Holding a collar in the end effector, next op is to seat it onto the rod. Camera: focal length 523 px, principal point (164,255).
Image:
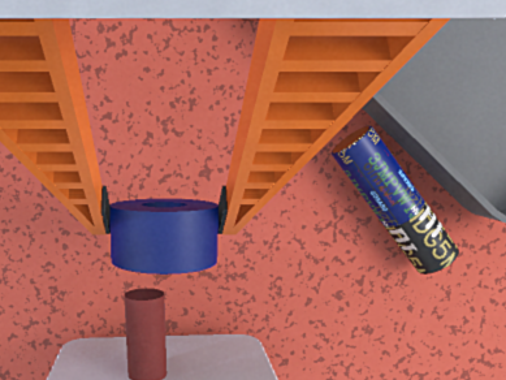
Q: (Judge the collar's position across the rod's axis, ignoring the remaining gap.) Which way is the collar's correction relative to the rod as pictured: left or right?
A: Left
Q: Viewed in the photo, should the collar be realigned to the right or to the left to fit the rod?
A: Left
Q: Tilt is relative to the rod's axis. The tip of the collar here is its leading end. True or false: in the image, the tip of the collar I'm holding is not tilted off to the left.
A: False
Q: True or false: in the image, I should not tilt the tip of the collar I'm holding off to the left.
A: True
